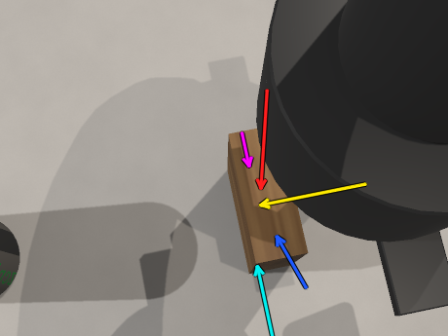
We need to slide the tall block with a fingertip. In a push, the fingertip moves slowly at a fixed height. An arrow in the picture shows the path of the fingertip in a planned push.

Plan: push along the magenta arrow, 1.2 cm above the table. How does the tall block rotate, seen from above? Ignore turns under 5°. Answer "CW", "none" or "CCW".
none
